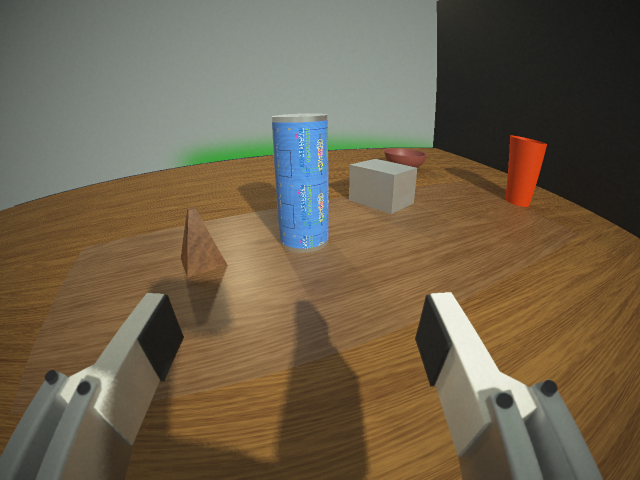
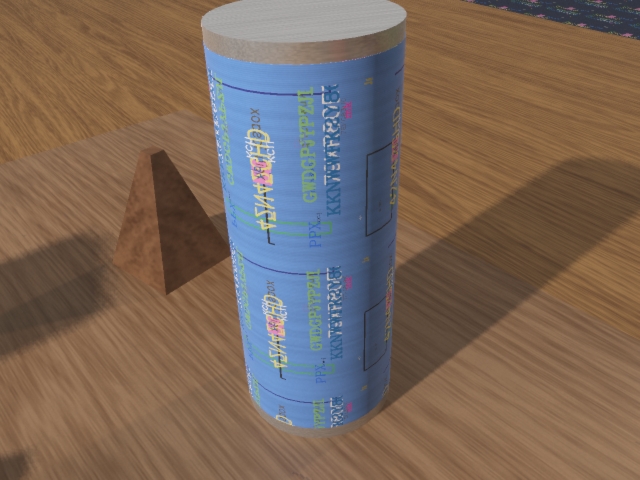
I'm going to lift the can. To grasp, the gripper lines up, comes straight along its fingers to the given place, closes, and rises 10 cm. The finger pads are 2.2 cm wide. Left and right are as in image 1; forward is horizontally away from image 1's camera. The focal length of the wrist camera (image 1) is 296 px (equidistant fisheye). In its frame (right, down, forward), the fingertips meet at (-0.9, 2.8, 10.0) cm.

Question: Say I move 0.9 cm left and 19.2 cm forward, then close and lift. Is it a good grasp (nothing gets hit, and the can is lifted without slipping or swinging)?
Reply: No
